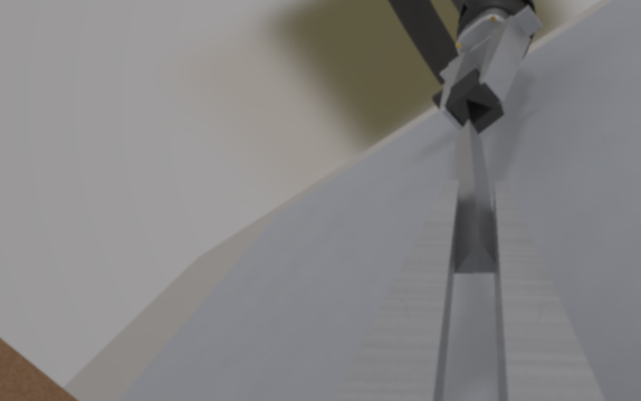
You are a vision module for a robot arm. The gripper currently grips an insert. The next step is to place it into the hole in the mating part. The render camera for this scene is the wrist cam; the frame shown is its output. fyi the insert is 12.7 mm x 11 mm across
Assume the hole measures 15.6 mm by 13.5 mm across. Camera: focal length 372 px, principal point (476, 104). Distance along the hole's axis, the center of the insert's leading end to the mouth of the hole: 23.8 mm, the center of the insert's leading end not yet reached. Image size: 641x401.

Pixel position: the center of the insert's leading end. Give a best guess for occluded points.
(468, 133)
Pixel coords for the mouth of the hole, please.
(476, 110)
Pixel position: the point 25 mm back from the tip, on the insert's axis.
(470, 159)
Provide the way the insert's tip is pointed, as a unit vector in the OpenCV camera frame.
[-0.05, -0.35, 0.93]
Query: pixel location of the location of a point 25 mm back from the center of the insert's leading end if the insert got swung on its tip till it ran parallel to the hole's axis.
(469, 158)
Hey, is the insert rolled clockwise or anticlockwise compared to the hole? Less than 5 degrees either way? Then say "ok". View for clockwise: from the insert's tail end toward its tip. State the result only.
Clockwise
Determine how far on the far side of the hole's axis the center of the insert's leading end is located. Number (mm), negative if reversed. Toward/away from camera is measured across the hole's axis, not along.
2.0
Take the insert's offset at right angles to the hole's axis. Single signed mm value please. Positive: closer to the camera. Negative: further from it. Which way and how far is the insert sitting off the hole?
-2.0
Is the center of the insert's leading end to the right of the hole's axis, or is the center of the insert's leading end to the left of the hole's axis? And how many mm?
4.7 mm left
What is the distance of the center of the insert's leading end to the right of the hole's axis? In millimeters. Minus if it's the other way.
-4.7
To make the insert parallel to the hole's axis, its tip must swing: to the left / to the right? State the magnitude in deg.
1 degree right
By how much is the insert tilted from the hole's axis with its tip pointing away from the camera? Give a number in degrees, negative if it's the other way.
-1
